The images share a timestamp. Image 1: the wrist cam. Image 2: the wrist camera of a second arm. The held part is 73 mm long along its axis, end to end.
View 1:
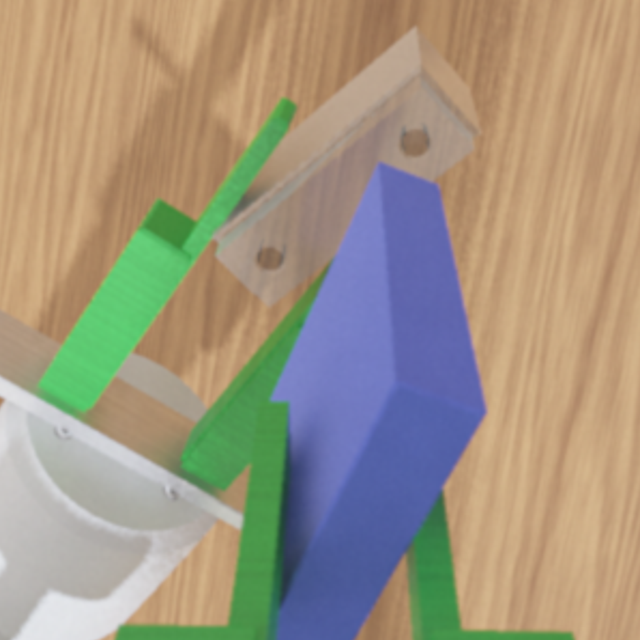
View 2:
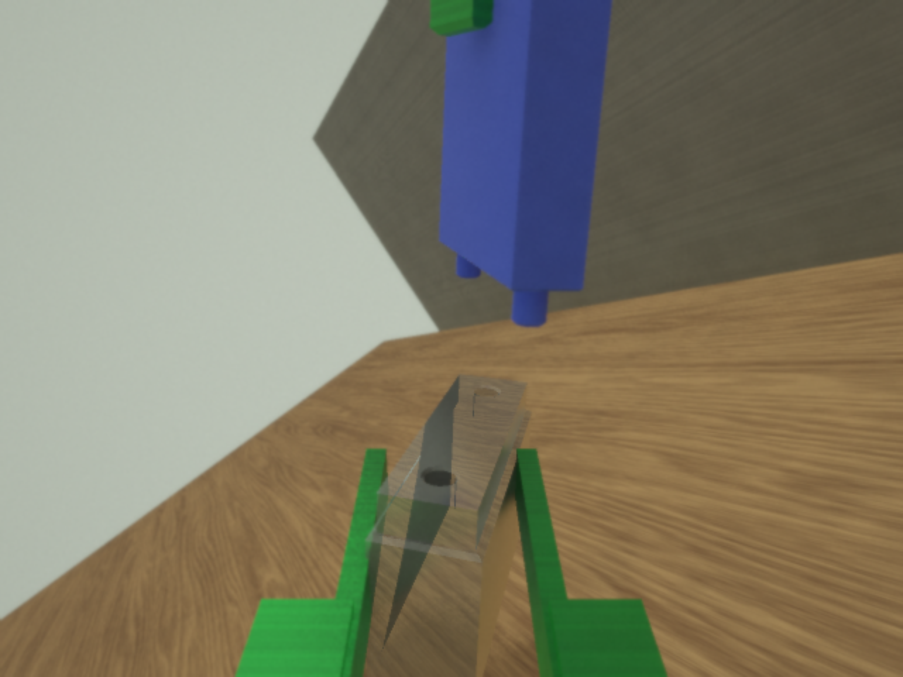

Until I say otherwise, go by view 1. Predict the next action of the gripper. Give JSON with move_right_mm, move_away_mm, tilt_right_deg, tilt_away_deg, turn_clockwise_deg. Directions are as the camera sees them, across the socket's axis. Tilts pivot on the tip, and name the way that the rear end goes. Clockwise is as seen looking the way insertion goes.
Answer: {"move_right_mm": -2.5, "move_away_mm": -3.5, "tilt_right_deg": -1, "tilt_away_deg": 1, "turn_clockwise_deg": 26}

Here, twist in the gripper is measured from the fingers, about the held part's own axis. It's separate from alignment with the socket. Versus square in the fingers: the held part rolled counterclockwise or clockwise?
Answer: clockwise

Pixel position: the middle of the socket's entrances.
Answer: [340, 204]

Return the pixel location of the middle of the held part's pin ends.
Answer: [346, 285]

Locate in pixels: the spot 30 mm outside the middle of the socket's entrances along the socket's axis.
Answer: [334, 272]

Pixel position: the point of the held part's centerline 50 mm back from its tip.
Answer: [345, 452]

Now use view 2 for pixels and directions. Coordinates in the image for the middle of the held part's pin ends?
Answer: [493, 296]

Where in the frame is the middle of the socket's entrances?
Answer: [466, 427]

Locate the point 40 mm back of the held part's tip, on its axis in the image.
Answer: [507, 70]

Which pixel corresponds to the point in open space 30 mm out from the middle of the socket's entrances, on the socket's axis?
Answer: [473, 285]

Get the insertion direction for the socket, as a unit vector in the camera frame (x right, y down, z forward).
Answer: [-0.03, 0.95, 0.30]

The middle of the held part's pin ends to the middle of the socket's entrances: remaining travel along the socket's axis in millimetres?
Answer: 28 mm

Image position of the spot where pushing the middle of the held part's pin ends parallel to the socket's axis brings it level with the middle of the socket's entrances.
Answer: [486, 431]

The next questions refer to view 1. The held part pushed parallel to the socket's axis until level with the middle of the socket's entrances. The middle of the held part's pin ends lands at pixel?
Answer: [350, 220]
